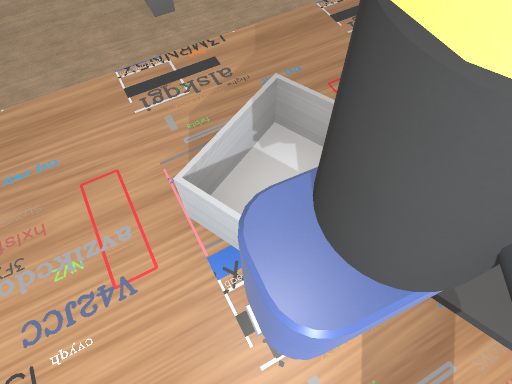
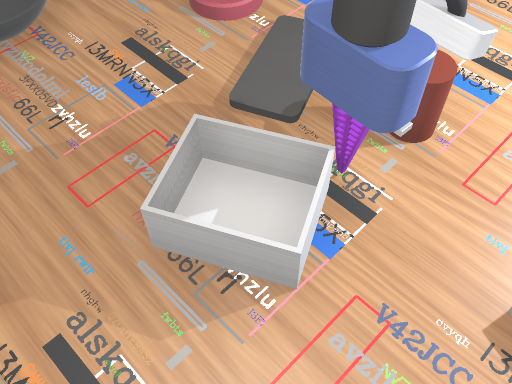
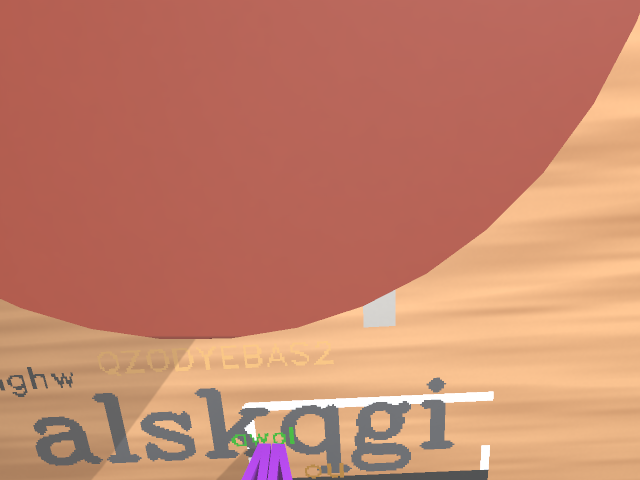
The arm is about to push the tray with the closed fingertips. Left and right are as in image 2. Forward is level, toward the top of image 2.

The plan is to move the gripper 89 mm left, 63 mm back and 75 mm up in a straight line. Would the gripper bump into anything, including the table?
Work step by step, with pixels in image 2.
Path of the gripper's tip: (341, 170) to (235, 173)
Height above the table: 5 mm to 79 mm
After 21 mm, a finger hits the tray at (335, 146).
Answer: Yes.
